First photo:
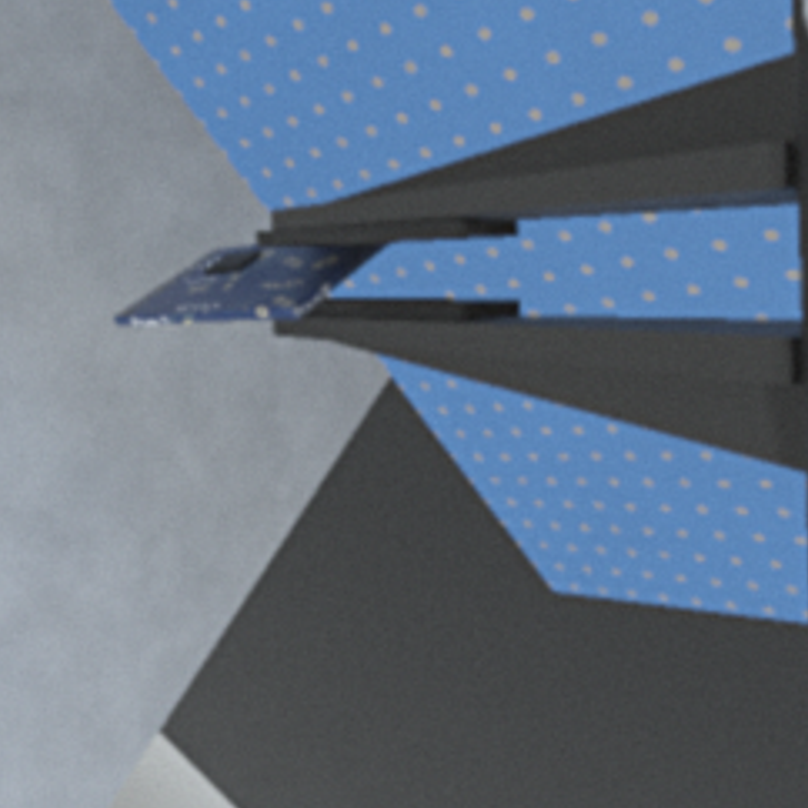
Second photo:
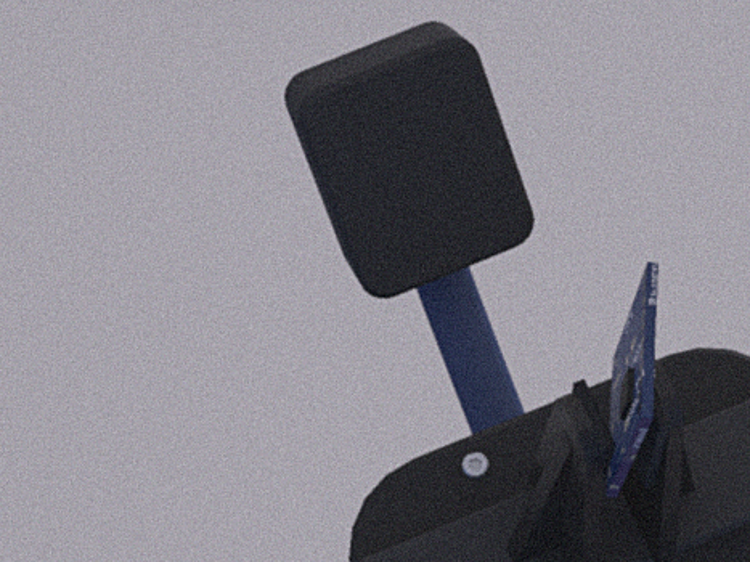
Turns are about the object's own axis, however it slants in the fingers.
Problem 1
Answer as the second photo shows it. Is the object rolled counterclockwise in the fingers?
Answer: no

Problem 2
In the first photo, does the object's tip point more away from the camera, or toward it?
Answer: away

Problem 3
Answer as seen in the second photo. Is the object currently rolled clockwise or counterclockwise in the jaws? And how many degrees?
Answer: 27° clockwise

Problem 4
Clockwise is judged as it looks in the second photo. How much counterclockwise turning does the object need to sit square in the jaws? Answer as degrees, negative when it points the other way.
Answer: 27
